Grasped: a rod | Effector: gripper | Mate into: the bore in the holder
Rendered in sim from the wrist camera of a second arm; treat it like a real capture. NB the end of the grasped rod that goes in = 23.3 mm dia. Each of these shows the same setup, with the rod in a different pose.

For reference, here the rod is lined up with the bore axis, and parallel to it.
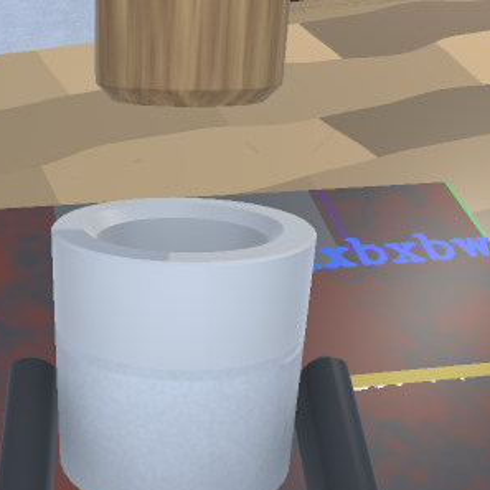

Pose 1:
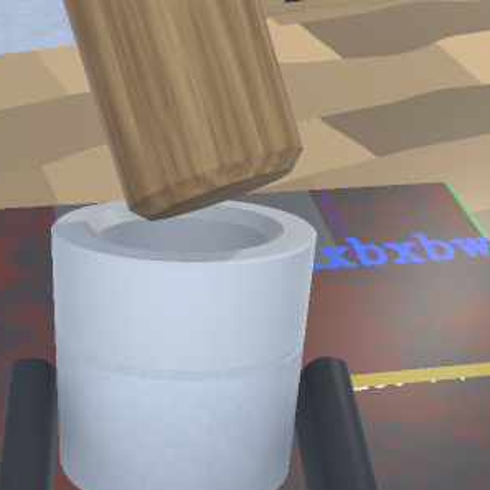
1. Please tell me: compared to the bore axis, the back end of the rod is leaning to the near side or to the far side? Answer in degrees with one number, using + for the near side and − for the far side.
-18
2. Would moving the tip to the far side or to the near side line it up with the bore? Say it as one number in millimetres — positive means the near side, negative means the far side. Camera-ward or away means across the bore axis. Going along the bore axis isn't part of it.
-2.4
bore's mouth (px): (182, 224)
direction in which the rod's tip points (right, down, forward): [0.31, 0.95, 0.10]

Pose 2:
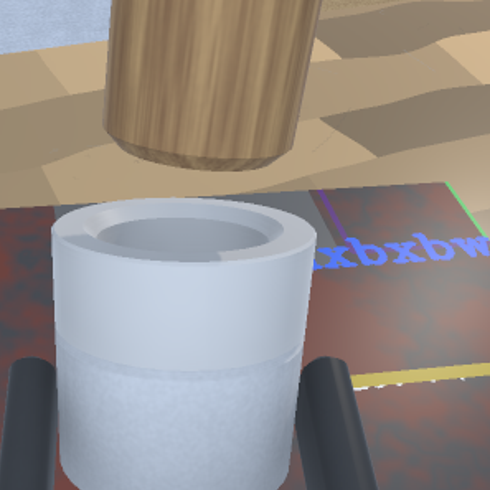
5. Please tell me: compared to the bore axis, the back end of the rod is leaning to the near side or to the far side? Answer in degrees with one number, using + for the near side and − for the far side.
5
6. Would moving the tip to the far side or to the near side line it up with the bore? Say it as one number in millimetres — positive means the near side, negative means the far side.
-5.1
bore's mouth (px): (182, 224)
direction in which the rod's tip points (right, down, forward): [-0.08, 0.85, 0.52]

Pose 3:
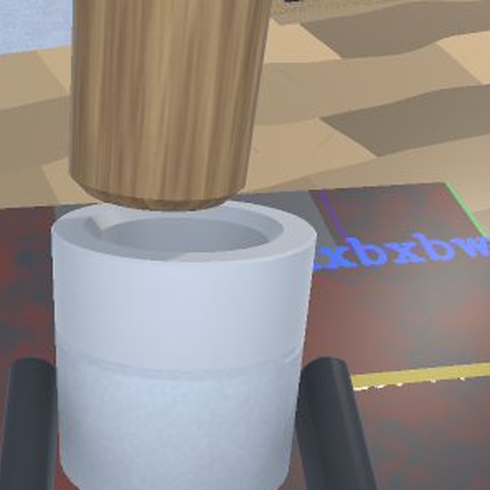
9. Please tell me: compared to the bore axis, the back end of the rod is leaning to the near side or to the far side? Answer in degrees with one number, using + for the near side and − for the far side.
3
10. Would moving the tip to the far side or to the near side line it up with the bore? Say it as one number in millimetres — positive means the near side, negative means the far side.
-0.6
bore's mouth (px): (182, 224)
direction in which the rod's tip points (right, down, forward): [-0.06, 0.86, 0.50]

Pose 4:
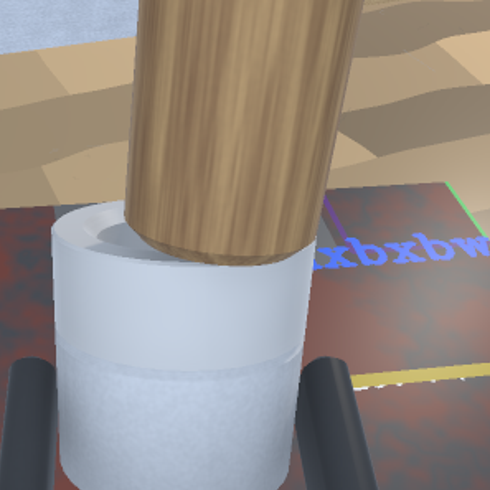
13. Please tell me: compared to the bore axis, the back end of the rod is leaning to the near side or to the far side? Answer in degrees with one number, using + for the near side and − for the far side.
4
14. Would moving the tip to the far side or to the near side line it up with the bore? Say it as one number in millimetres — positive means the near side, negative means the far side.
-10.1
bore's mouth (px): (182, 224)
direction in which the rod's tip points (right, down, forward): [-0.06, 0.86, 0.50]

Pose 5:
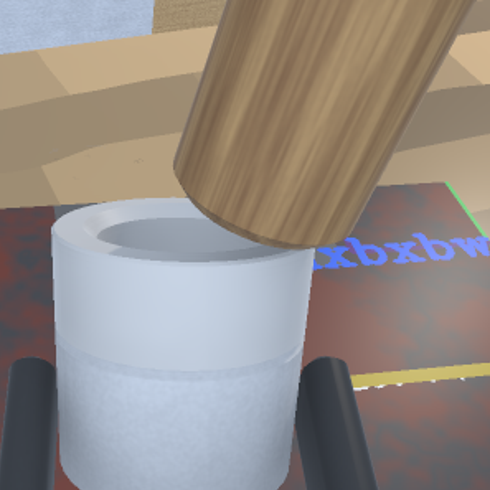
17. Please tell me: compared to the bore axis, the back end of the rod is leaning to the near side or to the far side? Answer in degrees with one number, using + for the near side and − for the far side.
14
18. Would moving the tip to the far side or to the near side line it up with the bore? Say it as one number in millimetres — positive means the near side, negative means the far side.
-7.0
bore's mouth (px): (182, 224)
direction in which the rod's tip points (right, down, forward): [-0.25, 0.71, 0.65]

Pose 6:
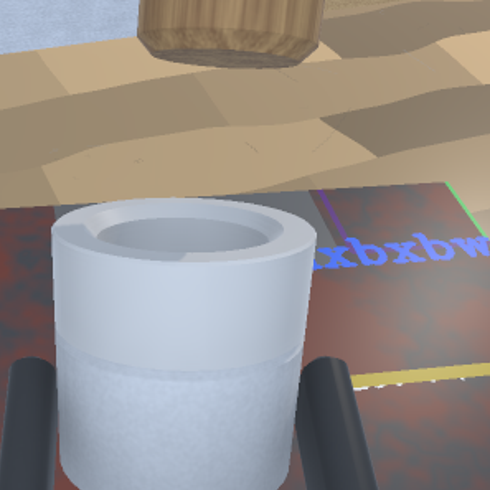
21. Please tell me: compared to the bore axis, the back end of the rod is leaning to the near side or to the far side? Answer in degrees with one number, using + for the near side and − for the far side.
-9
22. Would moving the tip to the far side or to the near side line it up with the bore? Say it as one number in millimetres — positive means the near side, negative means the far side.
5.6
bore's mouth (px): (182, 224)
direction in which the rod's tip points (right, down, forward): [-0.07, 0.95, 0.30]

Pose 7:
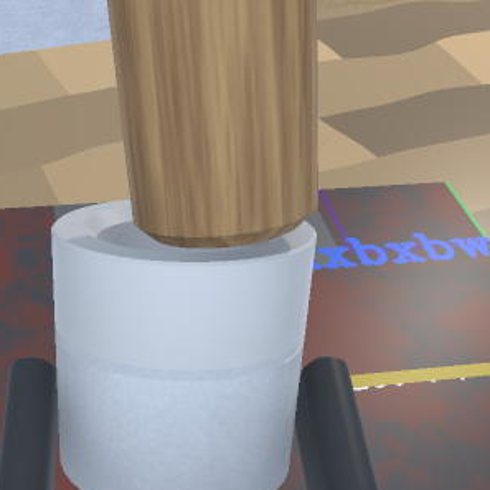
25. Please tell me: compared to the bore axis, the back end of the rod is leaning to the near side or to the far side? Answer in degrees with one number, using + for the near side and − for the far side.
2
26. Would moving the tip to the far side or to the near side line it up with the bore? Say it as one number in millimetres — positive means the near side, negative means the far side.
-5.0
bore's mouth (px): (182, 224)
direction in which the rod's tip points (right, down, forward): [0.13, 0.88, 0.45]
